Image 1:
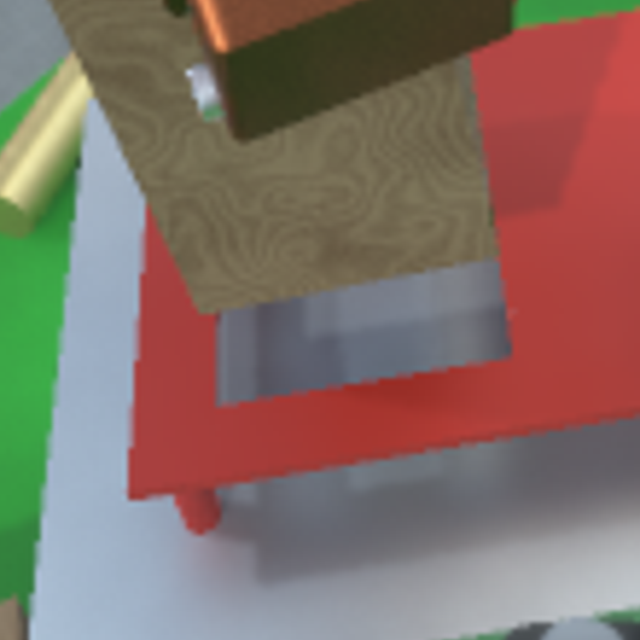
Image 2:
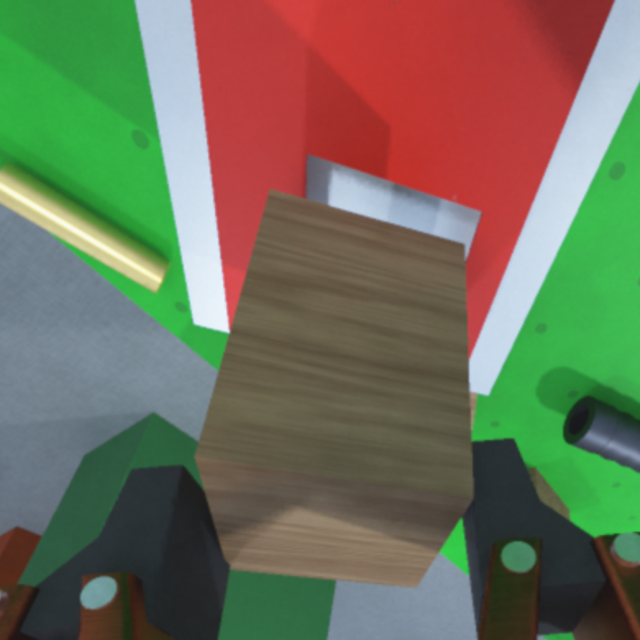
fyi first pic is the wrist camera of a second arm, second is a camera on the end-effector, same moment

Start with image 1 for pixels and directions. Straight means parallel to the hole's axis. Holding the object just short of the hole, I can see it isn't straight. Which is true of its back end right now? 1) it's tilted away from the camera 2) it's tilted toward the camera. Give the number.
2

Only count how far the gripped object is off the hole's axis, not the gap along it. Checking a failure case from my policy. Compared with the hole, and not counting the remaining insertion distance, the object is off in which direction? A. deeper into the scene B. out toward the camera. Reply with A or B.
A

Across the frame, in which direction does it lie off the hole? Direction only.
right

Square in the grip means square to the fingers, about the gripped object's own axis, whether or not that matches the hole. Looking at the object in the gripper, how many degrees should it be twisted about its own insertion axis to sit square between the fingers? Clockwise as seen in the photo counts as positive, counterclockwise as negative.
-16.9°

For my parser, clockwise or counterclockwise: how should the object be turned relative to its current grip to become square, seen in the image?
counterclockwise

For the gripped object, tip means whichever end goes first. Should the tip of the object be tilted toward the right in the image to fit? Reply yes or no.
no

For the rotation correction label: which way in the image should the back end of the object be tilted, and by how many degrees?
Right, 3.3°
